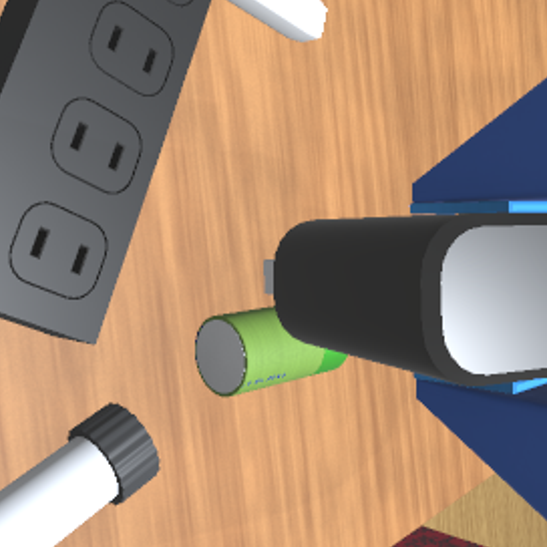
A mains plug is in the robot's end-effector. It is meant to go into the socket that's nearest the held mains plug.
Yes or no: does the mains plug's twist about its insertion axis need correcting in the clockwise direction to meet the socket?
Yes

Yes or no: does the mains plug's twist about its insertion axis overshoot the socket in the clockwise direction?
No

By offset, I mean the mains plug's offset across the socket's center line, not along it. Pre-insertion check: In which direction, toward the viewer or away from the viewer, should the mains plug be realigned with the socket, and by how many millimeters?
Toward the viewer, 5.0 mm

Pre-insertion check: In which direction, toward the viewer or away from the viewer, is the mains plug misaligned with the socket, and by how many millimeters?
Away from the viewer, 5.0 mm

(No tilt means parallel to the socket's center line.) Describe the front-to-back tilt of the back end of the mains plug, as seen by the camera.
Leaning toward the camera

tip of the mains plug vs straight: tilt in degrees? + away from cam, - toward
+20°

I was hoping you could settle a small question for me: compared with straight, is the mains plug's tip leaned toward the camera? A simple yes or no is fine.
No

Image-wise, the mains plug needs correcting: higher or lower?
Higher
